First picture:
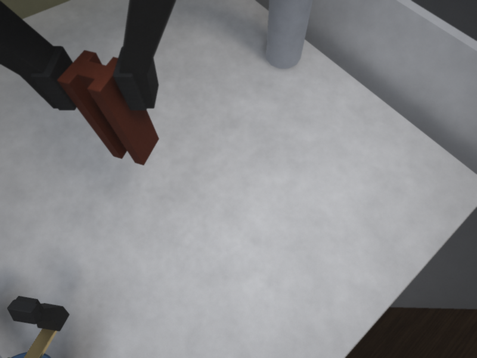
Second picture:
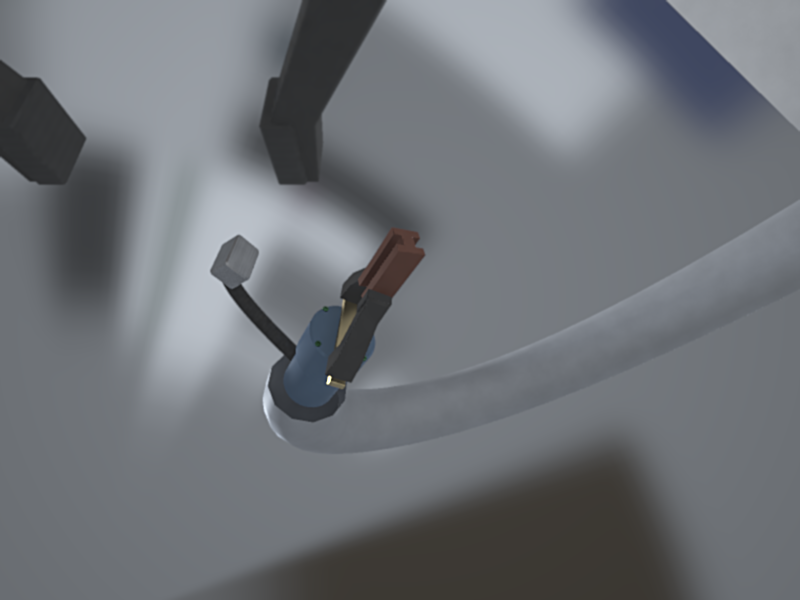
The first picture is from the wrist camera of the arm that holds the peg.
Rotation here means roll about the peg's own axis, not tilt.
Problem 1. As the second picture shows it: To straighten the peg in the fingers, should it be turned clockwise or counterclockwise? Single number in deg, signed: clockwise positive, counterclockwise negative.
18.1
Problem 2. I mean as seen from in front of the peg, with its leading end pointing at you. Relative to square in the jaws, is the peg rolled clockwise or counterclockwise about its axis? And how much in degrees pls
18.1° counterclockwise
